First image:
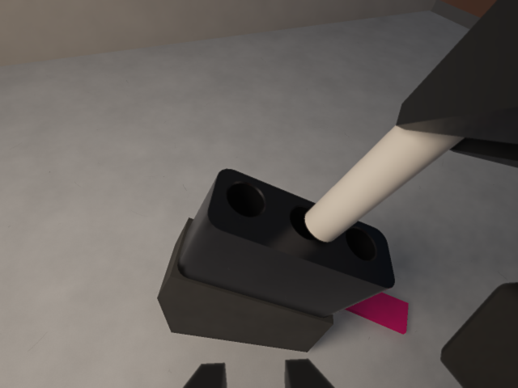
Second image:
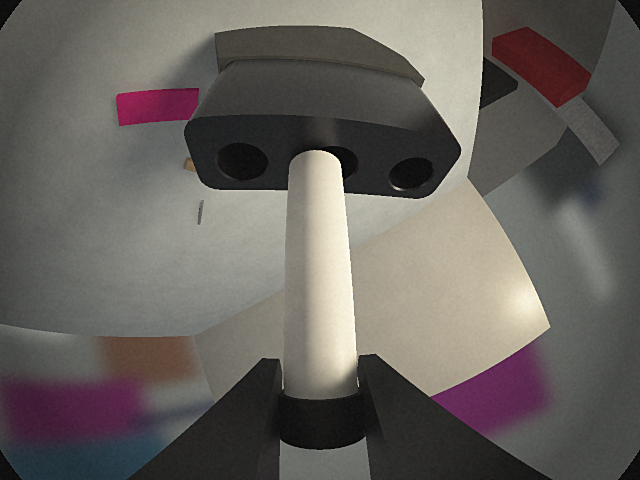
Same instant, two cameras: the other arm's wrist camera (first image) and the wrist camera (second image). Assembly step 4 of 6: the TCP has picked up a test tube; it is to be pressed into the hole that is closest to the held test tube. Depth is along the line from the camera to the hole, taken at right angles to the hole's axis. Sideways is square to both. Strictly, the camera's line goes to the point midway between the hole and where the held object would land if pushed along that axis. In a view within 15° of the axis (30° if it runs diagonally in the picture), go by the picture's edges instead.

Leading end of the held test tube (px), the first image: (319, 226)
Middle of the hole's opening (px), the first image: (307, 222)
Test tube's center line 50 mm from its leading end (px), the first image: (380, 172)
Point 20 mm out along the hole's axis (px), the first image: (327, 204)
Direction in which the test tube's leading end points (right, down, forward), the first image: [-0.44, 0.57, 0.69]
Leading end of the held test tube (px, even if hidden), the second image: (315, 167)
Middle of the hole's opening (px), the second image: (331, 166)
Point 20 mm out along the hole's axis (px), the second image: (335, 202)
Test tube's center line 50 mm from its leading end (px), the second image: (317, 281)
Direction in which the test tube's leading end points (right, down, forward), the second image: [-0.03, -0.90, 0.44]
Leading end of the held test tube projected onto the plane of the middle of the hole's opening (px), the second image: (315, 164)
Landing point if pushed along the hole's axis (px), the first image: (318, 227)

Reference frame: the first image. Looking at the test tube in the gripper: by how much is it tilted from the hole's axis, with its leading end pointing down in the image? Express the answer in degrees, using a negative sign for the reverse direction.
1

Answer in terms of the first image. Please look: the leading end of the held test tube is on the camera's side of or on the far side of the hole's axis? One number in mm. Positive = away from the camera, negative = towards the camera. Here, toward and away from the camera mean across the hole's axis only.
3.9

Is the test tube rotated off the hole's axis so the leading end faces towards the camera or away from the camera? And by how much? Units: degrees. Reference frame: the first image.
Towards, 2 degrees

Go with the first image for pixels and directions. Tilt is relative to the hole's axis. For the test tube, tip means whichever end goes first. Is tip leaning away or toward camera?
toward

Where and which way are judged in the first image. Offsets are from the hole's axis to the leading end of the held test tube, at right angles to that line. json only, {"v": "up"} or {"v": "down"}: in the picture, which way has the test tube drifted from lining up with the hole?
{"v": "down"}

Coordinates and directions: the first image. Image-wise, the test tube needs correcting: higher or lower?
Higher

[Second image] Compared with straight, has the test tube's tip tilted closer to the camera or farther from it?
Closer to the camera.

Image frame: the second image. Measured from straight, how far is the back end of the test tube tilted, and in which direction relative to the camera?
2°, away from the camera
